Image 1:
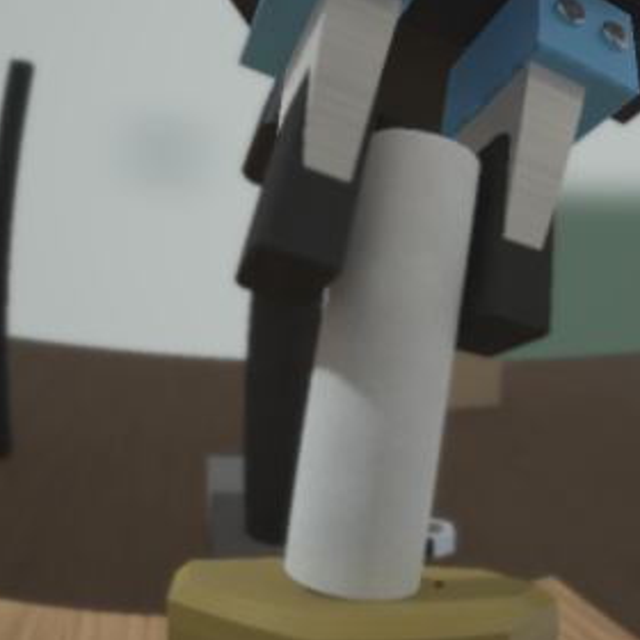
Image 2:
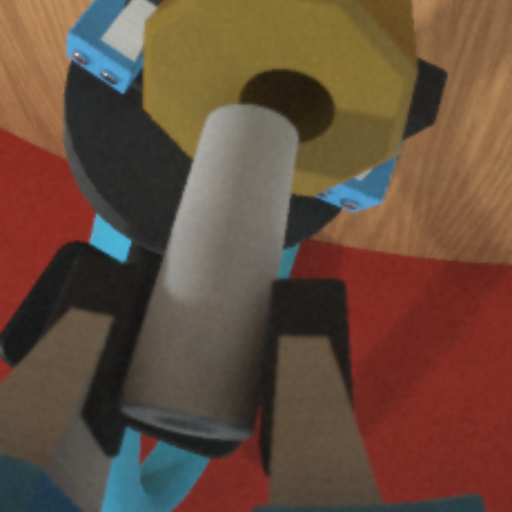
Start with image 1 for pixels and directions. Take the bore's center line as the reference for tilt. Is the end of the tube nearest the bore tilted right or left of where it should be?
left
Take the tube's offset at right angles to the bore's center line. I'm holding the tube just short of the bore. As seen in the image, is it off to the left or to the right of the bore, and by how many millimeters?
To the left, 3 mm
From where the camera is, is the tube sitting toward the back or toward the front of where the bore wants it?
front
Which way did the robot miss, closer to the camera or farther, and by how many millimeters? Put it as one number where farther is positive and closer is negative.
-6 mm
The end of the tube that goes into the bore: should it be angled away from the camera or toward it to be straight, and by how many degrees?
Toward the camera, 11°
